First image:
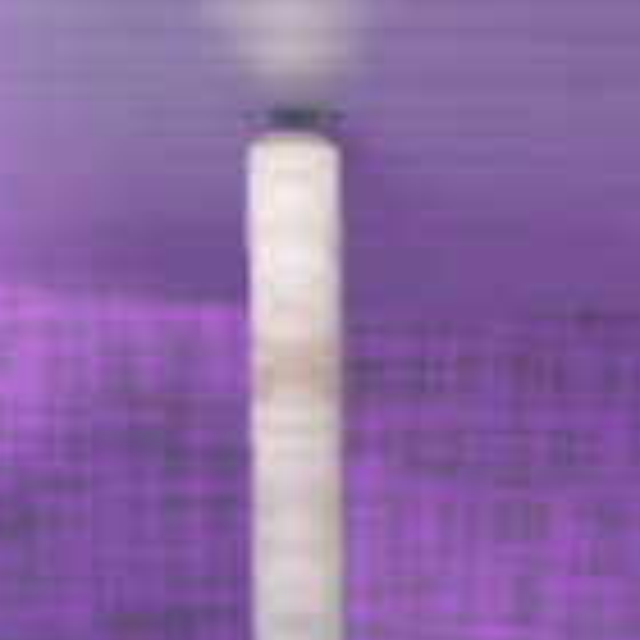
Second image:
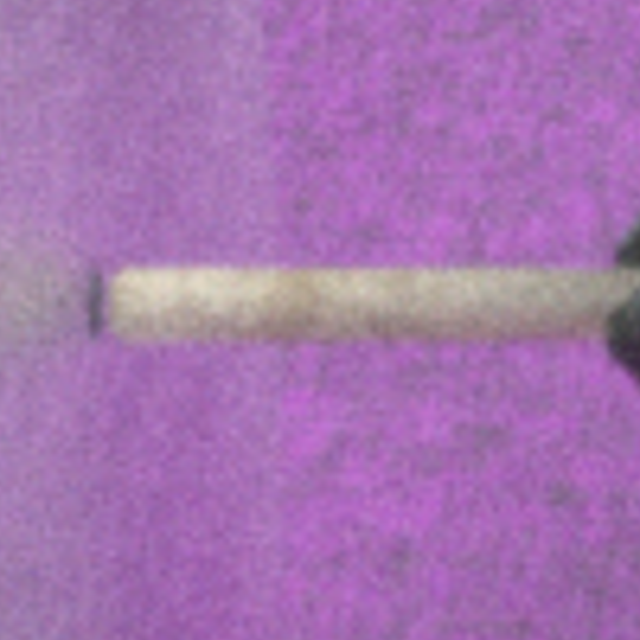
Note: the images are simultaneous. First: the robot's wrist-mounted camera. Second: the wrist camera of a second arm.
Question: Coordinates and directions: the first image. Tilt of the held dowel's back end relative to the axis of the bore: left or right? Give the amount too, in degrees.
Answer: 0 degrees
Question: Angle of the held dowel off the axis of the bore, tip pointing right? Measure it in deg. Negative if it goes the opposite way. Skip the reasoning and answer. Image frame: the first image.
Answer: 0
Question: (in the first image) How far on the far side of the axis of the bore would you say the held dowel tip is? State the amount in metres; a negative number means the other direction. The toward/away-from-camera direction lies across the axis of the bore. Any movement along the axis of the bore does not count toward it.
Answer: 0.0000
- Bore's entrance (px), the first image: (293, 116)
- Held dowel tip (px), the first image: (293, 138)
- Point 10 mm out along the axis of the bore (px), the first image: (295, 300)
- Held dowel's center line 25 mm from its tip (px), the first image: (298, 589)
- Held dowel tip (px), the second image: (112, 304)
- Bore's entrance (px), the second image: (95, 304)
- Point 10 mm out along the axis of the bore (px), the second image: (241, 304)
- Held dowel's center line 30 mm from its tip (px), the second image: (551, 304)
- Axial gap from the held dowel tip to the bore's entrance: 0.0012 m
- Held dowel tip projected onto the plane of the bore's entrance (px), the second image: (95, 304)
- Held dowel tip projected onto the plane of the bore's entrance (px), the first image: (293, 116)
